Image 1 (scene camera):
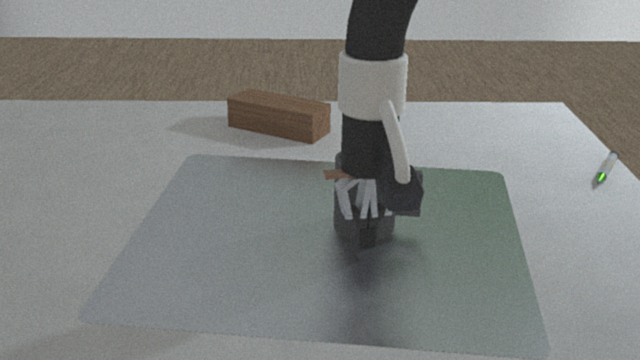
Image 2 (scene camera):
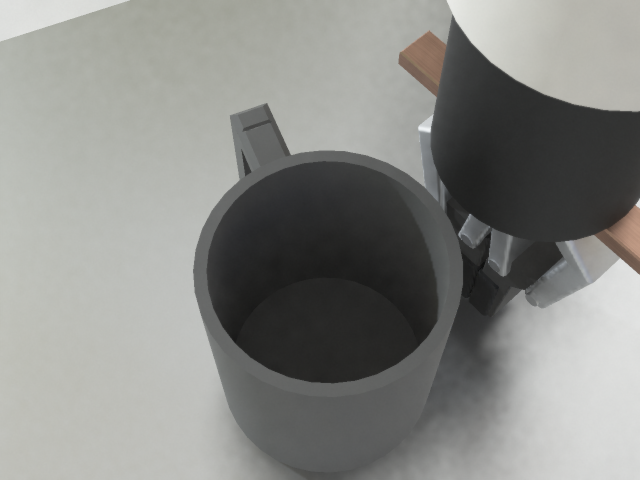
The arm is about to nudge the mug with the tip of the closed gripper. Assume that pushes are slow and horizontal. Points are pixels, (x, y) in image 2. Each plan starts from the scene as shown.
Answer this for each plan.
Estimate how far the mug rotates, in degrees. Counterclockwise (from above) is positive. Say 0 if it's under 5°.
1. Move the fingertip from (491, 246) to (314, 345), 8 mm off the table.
0
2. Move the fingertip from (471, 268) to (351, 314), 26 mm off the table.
0
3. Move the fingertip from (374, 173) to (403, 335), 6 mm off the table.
-30
